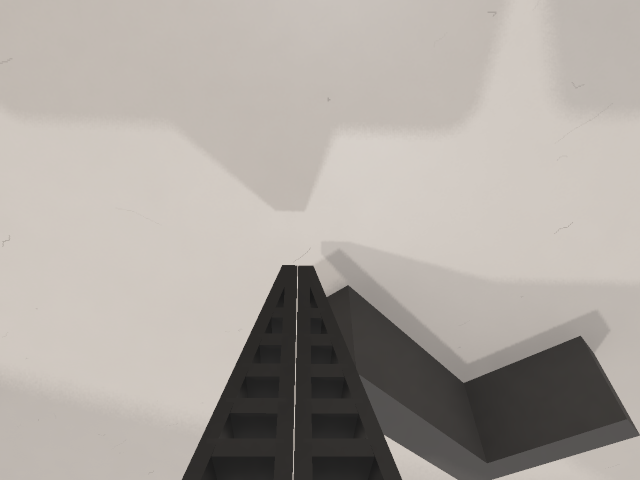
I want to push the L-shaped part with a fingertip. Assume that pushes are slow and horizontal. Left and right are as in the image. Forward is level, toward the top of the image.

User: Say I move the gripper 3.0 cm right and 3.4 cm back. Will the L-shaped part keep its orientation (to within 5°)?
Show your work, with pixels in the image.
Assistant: The push goes from (297, 271) to (398, 347).
In the image, it goes mostly right.
The center of mass is at (459, 399).
The push's line passes through the center of mass.
Pushing right, through the center of mass, slides it with almost no turn.
Answer: Yes.

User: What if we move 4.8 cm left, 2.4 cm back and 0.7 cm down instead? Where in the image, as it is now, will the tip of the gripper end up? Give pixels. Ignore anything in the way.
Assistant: (144, 314)

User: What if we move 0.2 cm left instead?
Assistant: (288, 272)

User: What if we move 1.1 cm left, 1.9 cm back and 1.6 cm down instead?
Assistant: (266, 278)
